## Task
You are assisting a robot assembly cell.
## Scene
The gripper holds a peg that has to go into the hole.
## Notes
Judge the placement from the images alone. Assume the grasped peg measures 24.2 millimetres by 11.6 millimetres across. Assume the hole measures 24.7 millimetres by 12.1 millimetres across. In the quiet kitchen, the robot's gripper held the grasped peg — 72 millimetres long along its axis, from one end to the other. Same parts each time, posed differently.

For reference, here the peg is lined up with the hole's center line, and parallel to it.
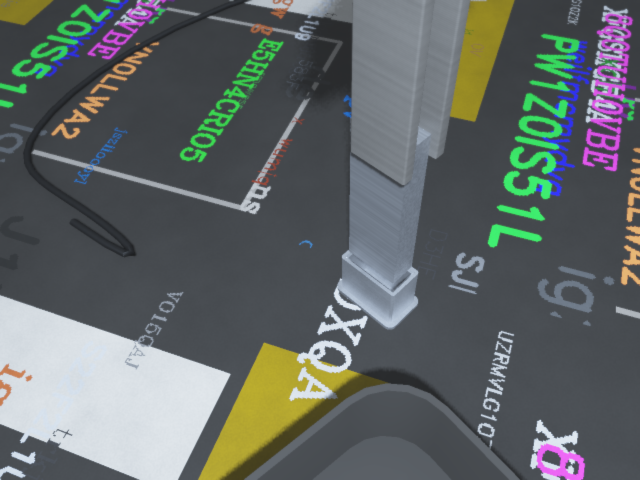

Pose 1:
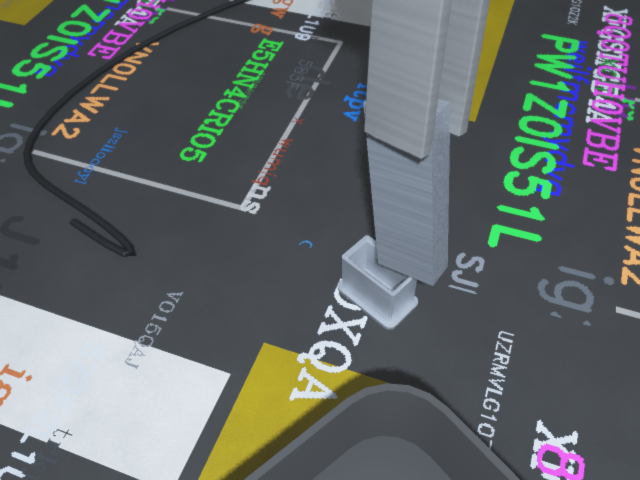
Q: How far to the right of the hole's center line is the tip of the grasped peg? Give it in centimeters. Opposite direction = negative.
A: 1.32
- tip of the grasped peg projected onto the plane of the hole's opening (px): [409, 286]
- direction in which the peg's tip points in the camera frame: [0.12, 0.73, 0.68]
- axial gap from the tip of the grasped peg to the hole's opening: 1.48 cm

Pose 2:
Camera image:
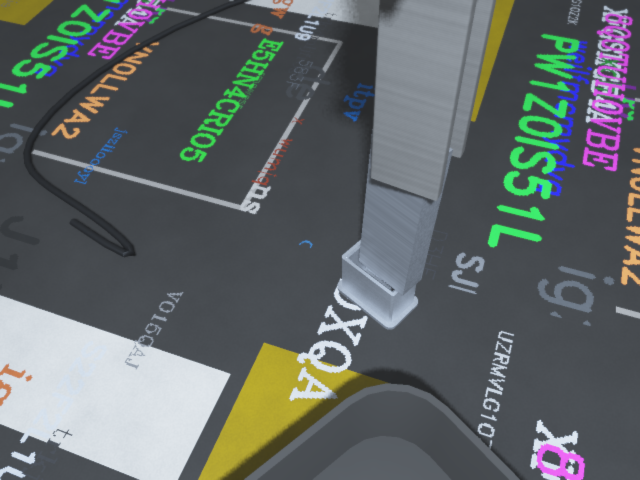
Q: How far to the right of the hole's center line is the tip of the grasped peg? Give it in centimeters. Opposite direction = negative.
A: 0.44
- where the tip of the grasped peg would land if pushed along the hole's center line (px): [389, 271]
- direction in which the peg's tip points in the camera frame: [-0.02, 0.62, 0.78]
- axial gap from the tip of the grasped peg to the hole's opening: 0.14 cm

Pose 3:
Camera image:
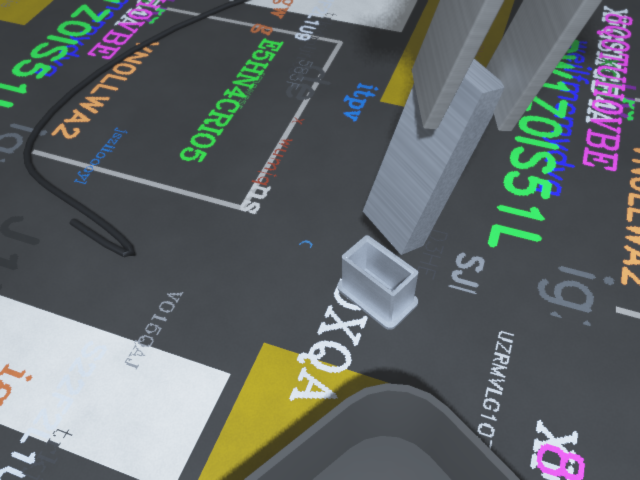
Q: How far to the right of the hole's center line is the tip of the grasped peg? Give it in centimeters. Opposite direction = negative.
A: 0.39
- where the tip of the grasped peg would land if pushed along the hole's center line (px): [388, 267]
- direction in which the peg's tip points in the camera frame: [-0.23, 0.66, 0.71]
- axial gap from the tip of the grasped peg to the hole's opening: 2.59 cm
